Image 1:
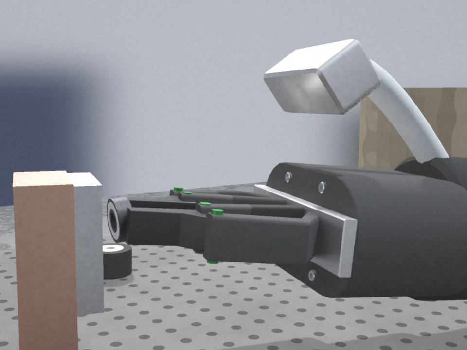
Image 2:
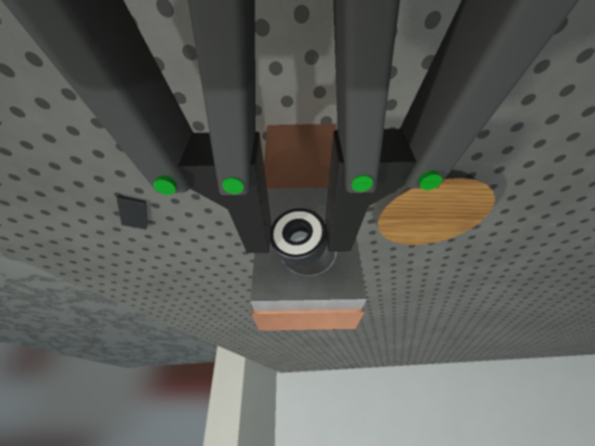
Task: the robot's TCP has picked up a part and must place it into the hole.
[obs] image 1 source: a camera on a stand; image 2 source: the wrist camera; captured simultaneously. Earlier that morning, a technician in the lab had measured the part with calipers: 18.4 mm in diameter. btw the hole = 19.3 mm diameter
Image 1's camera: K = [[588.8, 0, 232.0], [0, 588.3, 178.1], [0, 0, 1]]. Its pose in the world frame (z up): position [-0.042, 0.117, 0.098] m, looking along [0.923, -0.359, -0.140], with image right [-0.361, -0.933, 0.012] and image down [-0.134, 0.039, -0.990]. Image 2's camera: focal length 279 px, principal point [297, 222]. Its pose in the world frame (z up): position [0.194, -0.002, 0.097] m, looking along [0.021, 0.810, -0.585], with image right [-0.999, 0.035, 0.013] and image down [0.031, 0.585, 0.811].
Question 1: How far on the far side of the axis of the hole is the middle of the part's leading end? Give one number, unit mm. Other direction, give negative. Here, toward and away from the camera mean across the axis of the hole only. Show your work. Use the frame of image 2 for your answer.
Image 2: leading end at [300, 240], hole at [307, 249]
Image 1: leading end at [113, 220], hole at [96, 224]
Let g be the gap along the axis, d the offset away from image 2's camera, and s the offset to the right in image 2
s ≈ -2.8 mm
In image 2 it looks 2.9 mm out along the axis: 0.51 g + 0.86 d + 0.02 s = 2.9
In image 1 it looks 6.7 mm out along the axis: 0.99 g - 0.02 d + 0.11 s = 6.7
Solving: g = 7.1 mm, d = -0.8 mm
Final answer: -0.8
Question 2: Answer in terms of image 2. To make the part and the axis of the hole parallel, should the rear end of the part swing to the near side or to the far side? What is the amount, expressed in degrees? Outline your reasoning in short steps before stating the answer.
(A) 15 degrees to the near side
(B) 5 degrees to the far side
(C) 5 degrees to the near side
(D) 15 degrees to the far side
Leading end at [300, 240]
10 mm back along its center line: [295, 226]
If it were straight, that would be at [299, 223]
The difference has a component of 2.5 px to the near side
At about 2.65 px/mm, that's 2.5 / 2.65 = 0.9 mm
Its rear end leans asin(0.9 / 10) = 5° that way, so its leading end points to the far side
Final answer: B
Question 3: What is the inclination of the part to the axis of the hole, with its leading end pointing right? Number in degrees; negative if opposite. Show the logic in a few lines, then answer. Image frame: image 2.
Leading end at [300, 240]
10 mm back along its center line: [295, 226]
If it were straight, that would be at [299, 223]
The difference has a component of 4.3 px left
At about 3.25 px/mm, that's 4.3 / 3.25 = 1.3 mm
Its rear end leans asin(1.3 / 10) = 7° that way, so its leading end points right
Final answer: 7
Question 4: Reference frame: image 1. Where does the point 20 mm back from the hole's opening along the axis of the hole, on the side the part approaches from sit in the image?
[146, 221]
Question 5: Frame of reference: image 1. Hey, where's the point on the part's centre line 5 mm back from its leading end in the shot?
[125, 218]
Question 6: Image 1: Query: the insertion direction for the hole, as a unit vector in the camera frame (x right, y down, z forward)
[-0.94, 0.04, -0.34]
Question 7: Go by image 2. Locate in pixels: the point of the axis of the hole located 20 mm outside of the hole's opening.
[309, 215]
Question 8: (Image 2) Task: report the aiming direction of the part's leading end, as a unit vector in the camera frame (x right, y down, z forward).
[0.15, 0.50, 0.85]
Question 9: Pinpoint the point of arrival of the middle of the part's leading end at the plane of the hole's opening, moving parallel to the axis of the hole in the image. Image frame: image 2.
[300, 251]
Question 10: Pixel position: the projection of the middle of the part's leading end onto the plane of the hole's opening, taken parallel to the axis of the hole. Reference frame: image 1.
[95, 221]
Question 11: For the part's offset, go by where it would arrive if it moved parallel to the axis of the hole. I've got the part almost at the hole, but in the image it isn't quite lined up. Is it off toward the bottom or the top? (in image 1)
top
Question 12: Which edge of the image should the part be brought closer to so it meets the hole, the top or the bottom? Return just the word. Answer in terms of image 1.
bottom
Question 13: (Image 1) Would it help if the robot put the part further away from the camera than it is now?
No
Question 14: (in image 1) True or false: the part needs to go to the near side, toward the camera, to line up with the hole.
True
